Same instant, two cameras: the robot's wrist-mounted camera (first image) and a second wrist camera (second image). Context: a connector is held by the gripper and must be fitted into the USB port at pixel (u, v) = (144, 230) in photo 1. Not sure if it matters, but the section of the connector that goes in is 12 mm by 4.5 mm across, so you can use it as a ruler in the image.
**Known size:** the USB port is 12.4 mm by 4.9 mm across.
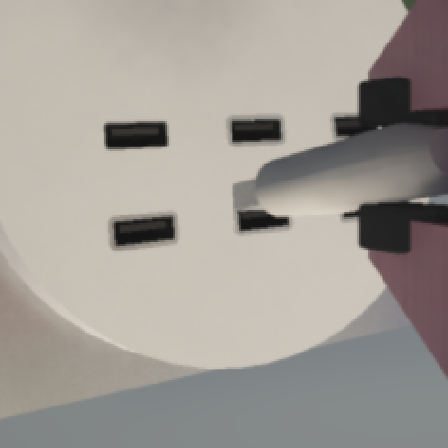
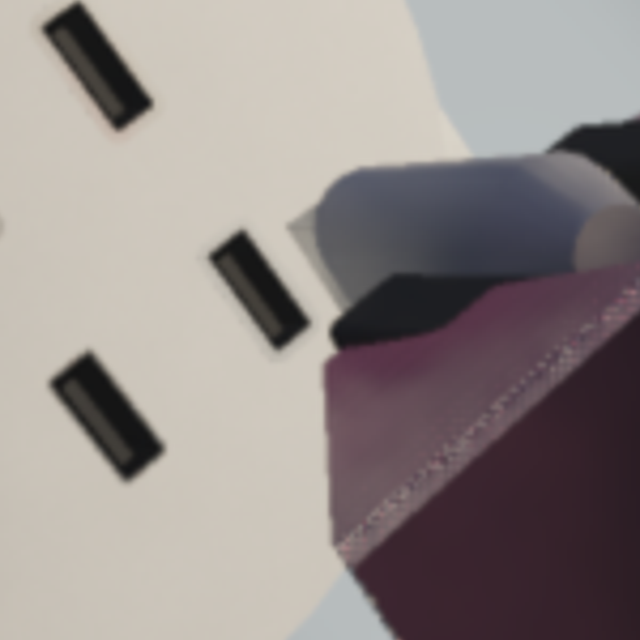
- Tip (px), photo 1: [264, 196]
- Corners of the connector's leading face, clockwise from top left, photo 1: [231, 183], [293, 182], [295, 208], [233, 210]
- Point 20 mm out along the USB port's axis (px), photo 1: [183, 230]
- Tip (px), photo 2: [347, 272]
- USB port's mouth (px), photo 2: [260, 290]
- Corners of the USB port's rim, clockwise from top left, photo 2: [205, 256], [242, 225], [313, 323], [277, 354]
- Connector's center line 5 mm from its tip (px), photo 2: [369, 274]
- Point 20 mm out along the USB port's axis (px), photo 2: [344, 296]
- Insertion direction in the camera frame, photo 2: [-0.50, -0.01, 0.87]
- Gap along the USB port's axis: 38.9 mm
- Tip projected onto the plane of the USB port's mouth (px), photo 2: [179, 266]
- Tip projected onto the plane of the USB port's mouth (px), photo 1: [176, 202]

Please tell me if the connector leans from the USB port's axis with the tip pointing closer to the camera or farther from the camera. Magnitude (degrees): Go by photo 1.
Closer, 2°

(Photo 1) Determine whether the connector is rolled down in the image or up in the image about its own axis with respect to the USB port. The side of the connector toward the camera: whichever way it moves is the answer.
Up

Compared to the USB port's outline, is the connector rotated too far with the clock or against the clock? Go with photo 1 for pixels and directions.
with

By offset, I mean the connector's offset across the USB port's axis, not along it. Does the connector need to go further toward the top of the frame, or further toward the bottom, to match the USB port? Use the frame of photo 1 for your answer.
Further toward the bottom

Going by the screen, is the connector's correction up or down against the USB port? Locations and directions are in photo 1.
The correction is down on the screen.

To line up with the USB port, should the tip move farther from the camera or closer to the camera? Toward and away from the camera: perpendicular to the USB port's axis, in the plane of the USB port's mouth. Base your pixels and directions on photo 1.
Closer

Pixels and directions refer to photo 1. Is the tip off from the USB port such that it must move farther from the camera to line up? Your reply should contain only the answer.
No

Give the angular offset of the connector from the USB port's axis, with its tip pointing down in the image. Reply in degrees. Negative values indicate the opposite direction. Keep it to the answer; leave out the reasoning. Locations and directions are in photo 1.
5

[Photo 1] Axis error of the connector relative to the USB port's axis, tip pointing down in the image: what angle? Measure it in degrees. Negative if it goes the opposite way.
5
